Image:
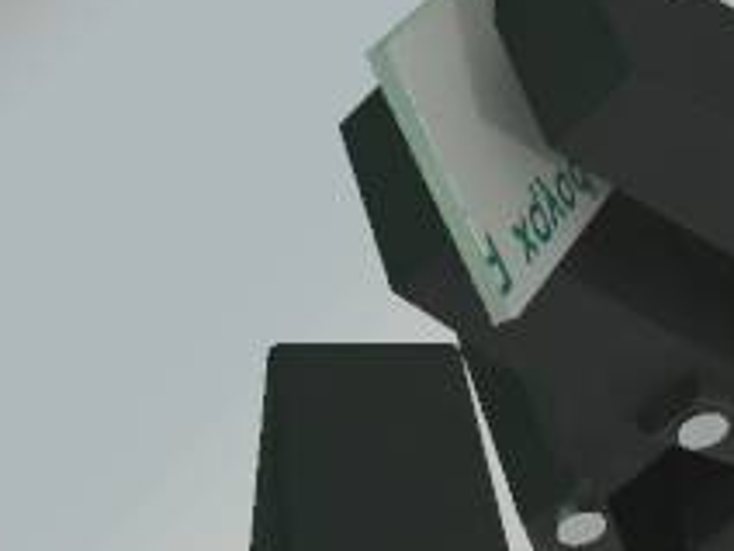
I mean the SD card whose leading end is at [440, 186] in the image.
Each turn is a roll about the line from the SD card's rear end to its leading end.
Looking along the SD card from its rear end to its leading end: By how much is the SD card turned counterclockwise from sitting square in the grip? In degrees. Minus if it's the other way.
22
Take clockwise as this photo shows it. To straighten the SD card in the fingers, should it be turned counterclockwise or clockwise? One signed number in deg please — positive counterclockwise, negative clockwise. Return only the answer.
22
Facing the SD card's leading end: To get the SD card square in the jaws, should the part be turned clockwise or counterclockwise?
Counterclockwise
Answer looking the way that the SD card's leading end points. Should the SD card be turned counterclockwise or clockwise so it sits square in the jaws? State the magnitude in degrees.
Clockwise, 22°
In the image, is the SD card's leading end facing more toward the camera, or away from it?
Toward
